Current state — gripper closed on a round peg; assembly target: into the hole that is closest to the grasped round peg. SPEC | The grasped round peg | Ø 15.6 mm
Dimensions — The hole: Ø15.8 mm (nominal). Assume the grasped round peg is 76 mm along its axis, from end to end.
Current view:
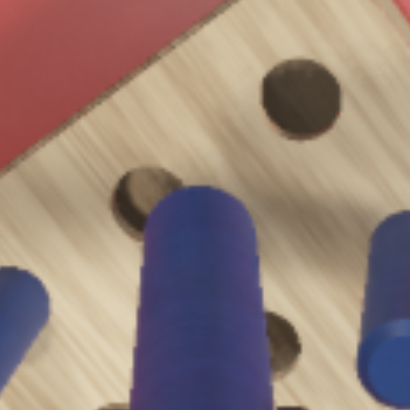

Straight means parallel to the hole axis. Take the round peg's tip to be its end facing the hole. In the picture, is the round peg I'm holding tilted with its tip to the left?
Yes
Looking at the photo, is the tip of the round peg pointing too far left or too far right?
It's pointing too far left.
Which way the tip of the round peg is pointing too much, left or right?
It points too much to the left.
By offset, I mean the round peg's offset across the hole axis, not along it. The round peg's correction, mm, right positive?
8 mm
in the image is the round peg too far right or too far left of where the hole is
too far left
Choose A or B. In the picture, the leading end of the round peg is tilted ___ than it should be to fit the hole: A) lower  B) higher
B
